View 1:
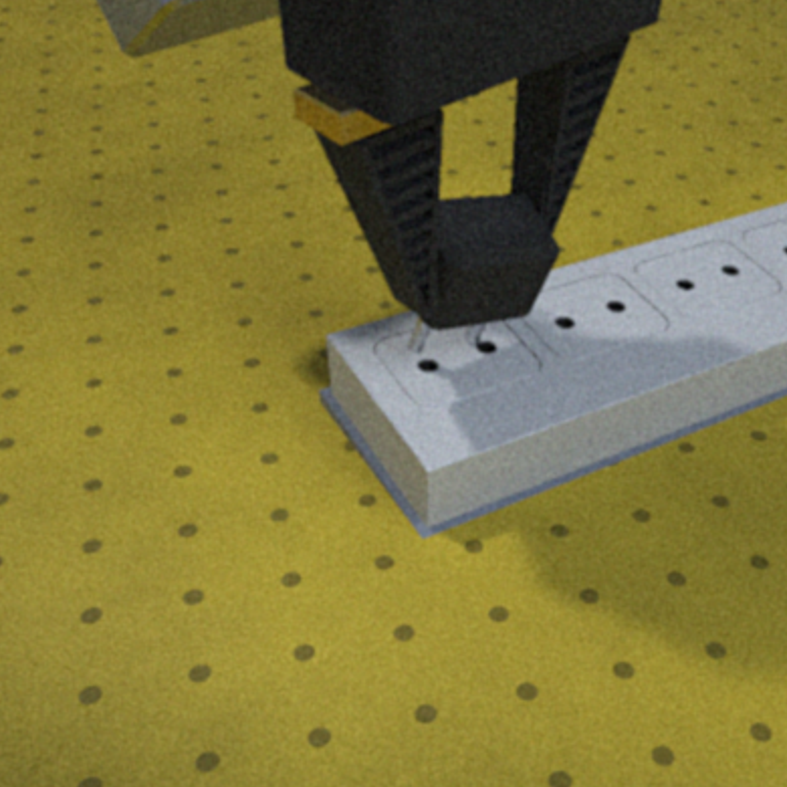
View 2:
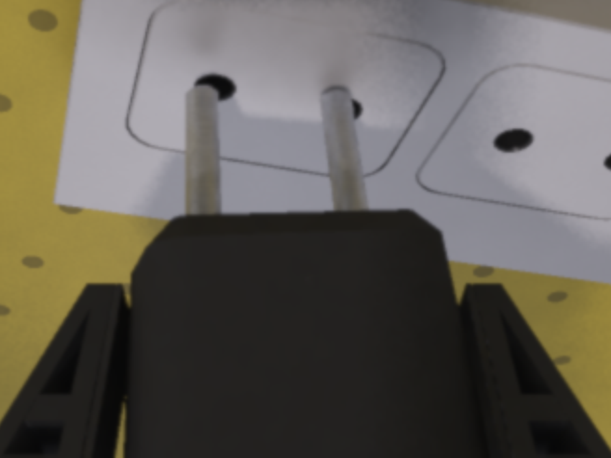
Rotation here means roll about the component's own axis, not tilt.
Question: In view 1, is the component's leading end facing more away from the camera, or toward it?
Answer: Away
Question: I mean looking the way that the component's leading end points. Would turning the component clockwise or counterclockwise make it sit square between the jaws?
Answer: Counterclockwise
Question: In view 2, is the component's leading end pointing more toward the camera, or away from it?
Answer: Away
